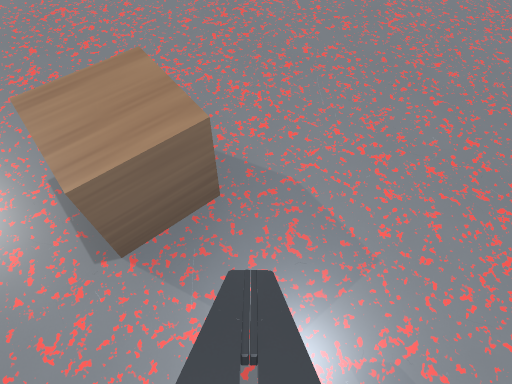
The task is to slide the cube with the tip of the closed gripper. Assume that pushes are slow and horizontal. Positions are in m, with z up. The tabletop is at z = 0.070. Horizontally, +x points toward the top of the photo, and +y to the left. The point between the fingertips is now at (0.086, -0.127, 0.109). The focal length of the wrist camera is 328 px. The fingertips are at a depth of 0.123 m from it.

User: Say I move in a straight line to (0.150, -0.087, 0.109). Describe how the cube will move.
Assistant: It slides, and turns counterclockwise by about 15° (seen from above).

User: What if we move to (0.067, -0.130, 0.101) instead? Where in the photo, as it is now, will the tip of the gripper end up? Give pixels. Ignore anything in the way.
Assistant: (259, 330)

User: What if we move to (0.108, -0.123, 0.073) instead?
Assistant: (243, 254)
